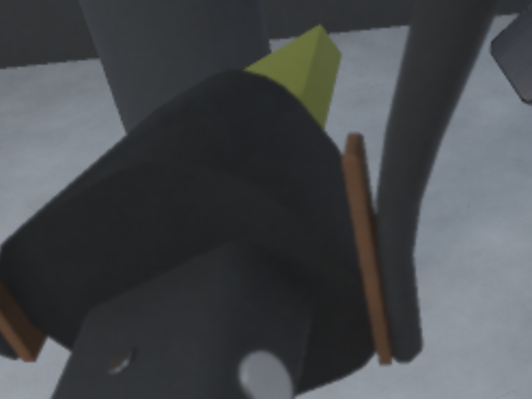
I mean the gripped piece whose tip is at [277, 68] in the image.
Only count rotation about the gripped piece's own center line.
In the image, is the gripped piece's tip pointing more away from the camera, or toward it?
away
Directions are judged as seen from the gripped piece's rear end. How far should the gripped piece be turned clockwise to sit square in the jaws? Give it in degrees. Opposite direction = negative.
29
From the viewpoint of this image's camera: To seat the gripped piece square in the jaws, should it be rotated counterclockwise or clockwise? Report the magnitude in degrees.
clockwise, 29 deg
